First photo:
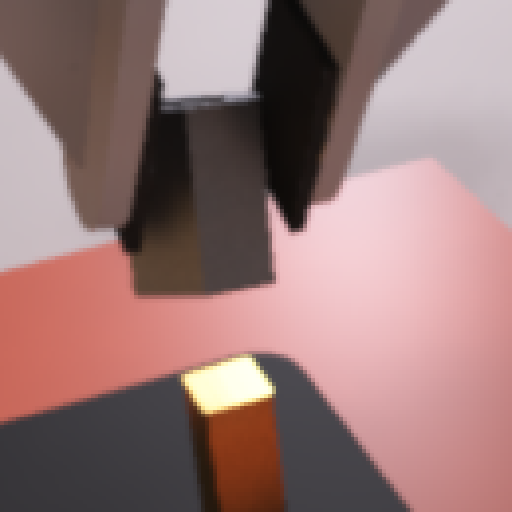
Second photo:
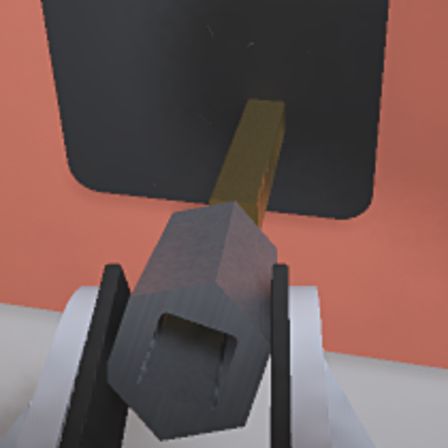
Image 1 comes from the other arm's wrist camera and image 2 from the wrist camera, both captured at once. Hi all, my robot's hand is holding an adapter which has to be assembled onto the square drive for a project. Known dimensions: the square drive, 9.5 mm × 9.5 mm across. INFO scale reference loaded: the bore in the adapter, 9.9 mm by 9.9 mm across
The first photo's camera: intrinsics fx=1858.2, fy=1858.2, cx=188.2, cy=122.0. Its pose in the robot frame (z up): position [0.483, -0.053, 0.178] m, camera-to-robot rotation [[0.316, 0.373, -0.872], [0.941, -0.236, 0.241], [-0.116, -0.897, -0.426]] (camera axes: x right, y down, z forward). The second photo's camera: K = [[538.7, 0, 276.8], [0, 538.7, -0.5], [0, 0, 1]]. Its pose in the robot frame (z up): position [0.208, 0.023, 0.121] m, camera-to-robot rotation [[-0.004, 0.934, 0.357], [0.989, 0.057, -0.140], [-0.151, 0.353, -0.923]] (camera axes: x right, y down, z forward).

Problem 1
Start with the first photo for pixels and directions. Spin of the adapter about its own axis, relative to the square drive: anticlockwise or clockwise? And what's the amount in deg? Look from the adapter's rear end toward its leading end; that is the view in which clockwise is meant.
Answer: 17° clockwise
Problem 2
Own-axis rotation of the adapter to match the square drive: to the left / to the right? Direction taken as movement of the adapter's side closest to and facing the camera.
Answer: right
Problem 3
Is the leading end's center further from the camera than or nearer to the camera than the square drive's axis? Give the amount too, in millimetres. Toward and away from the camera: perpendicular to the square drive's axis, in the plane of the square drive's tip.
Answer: 4.2 mm further
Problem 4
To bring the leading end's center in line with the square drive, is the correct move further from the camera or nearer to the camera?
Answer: nearer
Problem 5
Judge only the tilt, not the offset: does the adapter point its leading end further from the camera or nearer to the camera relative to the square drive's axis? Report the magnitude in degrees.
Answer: 20° nearer
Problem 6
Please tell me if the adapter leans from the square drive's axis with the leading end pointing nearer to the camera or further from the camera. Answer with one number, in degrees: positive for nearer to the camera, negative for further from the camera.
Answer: 20
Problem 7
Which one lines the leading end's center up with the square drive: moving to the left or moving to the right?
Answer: right
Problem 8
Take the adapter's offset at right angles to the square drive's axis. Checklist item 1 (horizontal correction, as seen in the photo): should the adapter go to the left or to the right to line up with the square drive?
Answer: Right
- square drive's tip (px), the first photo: x=227, y=384
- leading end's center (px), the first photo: x=204, y=283
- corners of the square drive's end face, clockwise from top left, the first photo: x=181, y=376, x=248, y=357, x=273, y=392, x=204, y=412
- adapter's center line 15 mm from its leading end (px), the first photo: x=193, y=169
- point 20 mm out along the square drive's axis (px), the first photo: x=210, y=252
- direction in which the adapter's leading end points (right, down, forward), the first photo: [0.10, 0.99, 0.09]
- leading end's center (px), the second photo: x=215, y=259
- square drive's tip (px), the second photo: x=233, y=221
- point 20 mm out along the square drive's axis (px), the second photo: x=204, y=315
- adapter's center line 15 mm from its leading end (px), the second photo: x=199, y=316
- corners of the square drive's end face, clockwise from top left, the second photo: x=208, y=198, x=258, y=204, x=258, y=243, x=210, y=238
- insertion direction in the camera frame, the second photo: [0.15, -0.35, 0.92]
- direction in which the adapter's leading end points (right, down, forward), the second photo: [0.02, -0.04, 1.00]
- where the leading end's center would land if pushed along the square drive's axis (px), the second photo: x=233, y=203
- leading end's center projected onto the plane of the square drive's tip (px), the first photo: x=216, y=368
